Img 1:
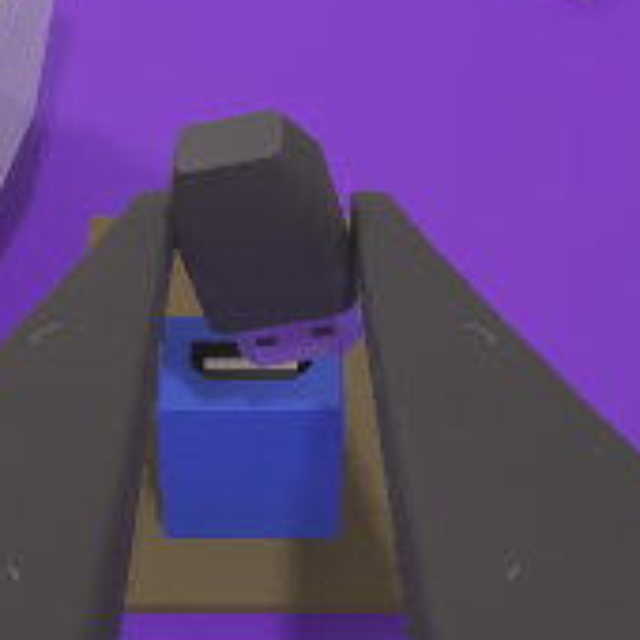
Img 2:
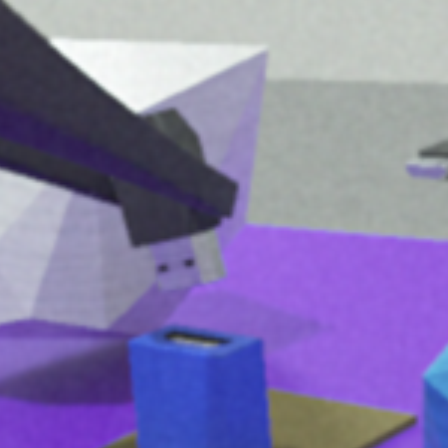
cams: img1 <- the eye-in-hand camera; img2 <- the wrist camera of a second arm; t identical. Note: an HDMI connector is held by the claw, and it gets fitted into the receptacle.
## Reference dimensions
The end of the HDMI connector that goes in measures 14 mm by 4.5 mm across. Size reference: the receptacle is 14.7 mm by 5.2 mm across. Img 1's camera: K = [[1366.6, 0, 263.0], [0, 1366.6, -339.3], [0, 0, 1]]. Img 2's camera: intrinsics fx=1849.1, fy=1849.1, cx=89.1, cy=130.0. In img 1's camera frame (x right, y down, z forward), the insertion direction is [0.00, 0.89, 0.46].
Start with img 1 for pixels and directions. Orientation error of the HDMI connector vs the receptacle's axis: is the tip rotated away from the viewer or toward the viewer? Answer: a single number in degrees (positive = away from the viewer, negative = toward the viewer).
-1

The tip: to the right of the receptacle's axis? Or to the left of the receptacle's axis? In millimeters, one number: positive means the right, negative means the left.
6

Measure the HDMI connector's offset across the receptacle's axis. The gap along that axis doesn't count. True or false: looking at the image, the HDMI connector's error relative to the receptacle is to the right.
True

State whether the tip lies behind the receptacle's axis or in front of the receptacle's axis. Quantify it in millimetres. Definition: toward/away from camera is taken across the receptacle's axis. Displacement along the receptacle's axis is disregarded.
7 mm in front

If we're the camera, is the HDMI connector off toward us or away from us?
toward us

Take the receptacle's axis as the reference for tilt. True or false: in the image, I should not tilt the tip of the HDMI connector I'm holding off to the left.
False

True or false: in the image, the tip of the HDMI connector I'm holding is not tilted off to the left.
True
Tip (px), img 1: (303, 343)
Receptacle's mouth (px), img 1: (251, 359)
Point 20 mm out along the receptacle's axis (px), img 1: (250, 243)
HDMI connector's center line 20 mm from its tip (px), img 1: (257, 218)
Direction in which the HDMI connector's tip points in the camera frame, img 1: [0.25, 0.87, 0.43]
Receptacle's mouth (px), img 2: (195, 338)
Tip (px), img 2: (190, 286)
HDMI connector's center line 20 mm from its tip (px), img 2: (160, 177)
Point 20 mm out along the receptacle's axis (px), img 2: (186, 232)
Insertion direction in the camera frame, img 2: [0.09, 0.98, 0.18]
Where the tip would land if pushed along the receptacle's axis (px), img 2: (196, 354)
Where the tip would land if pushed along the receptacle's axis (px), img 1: (301, 416)

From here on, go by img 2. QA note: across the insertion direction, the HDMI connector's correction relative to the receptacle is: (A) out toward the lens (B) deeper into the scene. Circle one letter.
B

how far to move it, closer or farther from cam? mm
farther, 9 mm

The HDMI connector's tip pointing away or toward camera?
toward

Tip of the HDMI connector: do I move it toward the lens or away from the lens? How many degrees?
Away from the lens, 10°

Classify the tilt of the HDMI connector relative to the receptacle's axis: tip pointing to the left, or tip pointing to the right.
Right

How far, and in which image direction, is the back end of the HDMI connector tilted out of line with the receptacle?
11° to the left
